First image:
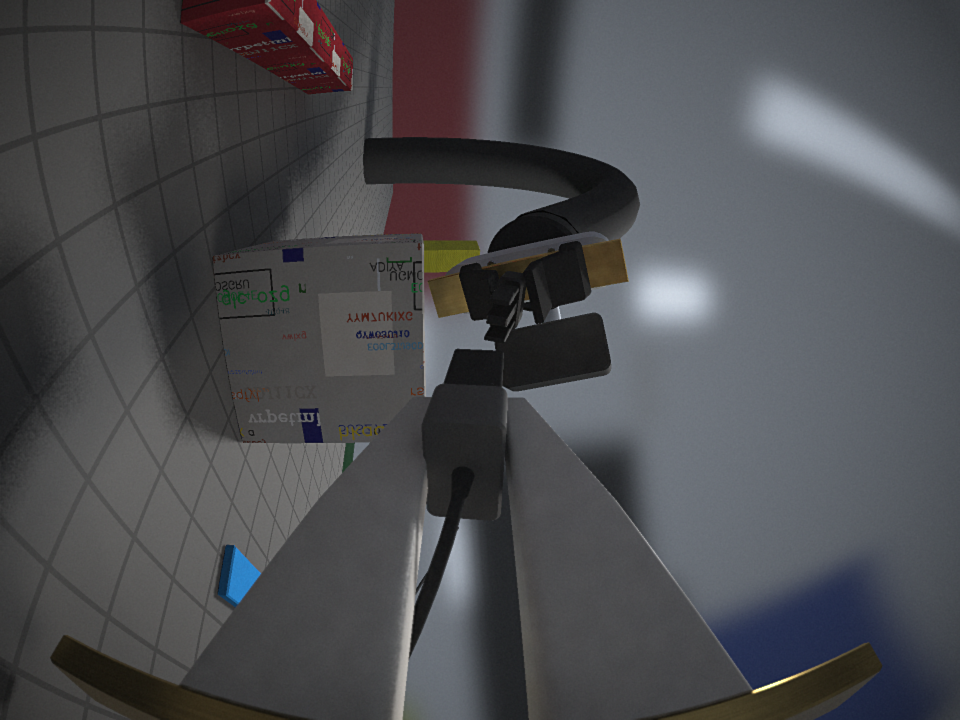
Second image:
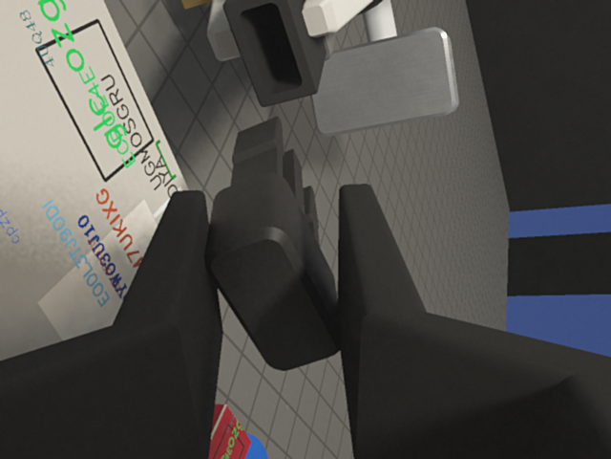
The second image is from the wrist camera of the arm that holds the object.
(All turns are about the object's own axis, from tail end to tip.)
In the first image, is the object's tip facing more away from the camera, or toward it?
Toward

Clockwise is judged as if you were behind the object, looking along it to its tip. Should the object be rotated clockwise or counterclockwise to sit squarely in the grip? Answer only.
Clockwise

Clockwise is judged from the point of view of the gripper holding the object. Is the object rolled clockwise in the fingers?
No

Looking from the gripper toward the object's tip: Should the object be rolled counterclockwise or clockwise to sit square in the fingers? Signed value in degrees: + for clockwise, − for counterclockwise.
+21
